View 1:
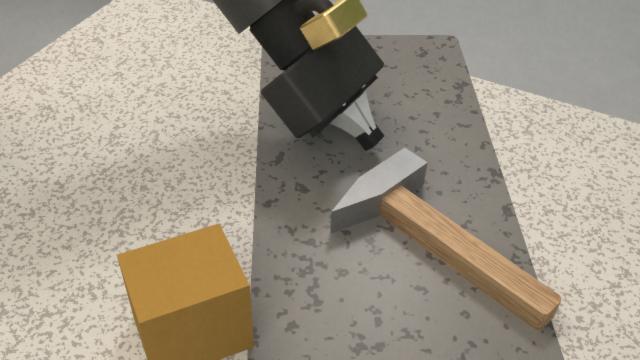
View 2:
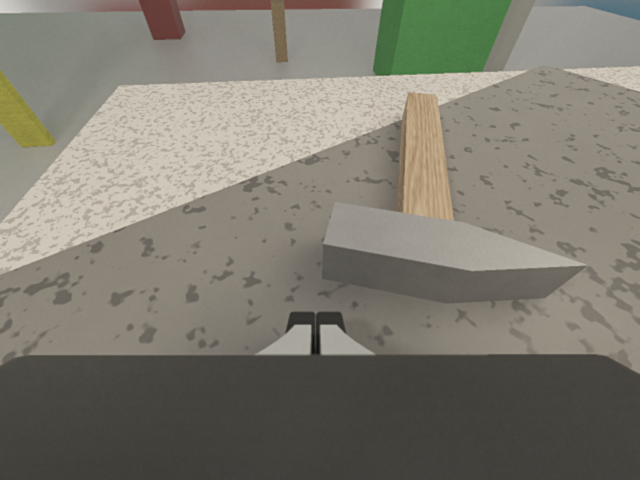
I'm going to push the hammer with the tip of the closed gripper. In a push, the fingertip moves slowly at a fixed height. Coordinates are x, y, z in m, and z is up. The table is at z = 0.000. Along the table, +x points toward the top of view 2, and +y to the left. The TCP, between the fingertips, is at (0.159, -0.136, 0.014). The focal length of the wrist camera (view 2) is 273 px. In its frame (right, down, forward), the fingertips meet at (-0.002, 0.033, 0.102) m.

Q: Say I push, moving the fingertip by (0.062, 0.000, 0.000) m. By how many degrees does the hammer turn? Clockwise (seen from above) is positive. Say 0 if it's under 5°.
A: 32

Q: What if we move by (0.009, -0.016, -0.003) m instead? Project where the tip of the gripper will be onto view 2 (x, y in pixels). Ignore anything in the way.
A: (356, 311)
